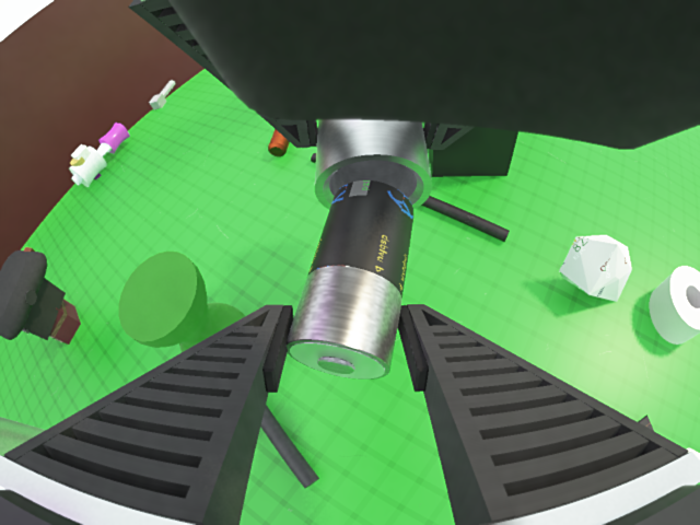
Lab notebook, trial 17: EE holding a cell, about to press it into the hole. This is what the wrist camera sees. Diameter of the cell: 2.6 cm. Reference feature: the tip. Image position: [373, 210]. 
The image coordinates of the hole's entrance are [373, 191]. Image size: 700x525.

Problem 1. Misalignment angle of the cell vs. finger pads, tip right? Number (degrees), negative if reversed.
13

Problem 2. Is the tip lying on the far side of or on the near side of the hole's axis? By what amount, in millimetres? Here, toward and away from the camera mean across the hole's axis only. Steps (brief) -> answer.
Tip at [373, 210], hole at [373, 191]
Gap along the axis ≈ 5.1 mm
Pushed straight in, it lands at [372, 196]
Its miss has a component of 5.3 px to the far side
Scale that way ≈ 1.7 px/mm
Offset = 5.3 / 1.7 = 3.1 mm
Answer: 3.1 mm to the far side

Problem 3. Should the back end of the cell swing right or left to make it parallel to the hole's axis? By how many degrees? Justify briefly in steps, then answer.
Tip at [373, 210]
50 mm back along its center line: [336, 363]
If it were straight, that would be at [378, 374]
The difference has a component of 39.0 px left
At about 3.93 px/mm, that's 39.0 / 3.93 = 9.9 mm
Its back end leans asin(9.9 / 50) = 11° that way, so its tip points right
Answer: 11° right

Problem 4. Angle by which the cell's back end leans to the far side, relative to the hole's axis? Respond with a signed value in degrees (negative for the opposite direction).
-13
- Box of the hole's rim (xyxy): [329, 164, 417, 213]
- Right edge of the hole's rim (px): [417, 189]
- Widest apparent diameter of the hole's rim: 88 px
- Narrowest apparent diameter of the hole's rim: 48 px
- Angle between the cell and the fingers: 38°
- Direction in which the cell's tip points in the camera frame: [0.21, -0.81, 0.55]
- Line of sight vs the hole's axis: 57°
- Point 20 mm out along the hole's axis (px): [376, 249]
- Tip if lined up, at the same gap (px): [374, 205]
